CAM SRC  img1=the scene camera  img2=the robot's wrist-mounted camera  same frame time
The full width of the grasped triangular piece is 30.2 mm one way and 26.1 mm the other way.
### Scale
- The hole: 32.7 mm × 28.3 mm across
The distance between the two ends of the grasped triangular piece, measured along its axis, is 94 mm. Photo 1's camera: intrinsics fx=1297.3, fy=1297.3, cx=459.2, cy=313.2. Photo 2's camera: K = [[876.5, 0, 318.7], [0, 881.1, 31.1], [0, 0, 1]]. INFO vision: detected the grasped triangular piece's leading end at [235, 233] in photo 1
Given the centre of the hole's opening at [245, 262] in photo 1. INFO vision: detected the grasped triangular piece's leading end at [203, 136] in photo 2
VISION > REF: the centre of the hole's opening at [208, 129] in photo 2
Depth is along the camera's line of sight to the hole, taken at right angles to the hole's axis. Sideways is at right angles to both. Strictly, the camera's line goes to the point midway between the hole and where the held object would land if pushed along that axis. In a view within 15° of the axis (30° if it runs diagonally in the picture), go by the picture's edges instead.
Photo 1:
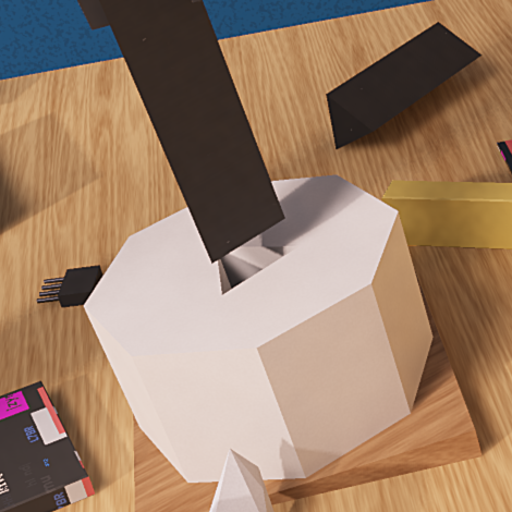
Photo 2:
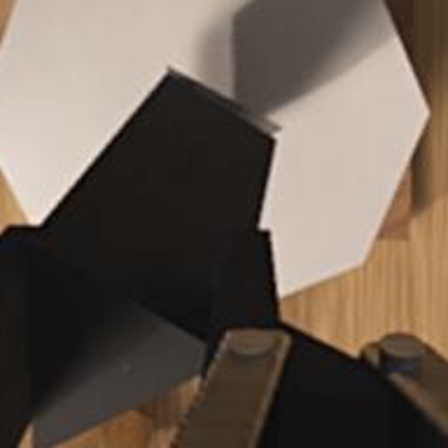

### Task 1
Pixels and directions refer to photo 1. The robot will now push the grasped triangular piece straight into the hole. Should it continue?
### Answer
Not yet. Turn the grasped triangular piece 2° counterclockwise, as seen from its rear end. Shift the grasped triangular piece 1.5 mm towards the camera. Then slide it straight in.
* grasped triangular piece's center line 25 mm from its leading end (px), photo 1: [209, 170]
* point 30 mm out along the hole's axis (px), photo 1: [218, 186]
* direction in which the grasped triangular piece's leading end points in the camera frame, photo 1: [0.24, 0.79, 0.56]
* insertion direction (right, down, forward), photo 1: [0.21, 0.80, 0.57]
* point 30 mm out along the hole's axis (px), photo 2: [193, 171]
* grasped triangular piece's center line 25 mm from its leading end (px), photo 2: [185, 172]
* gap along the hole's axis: 10.7 mm
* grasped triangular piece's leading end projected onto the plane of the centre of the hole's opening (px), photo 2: [208, 123]
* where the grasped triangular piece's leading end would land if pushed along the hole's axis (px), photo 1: [245, 260]
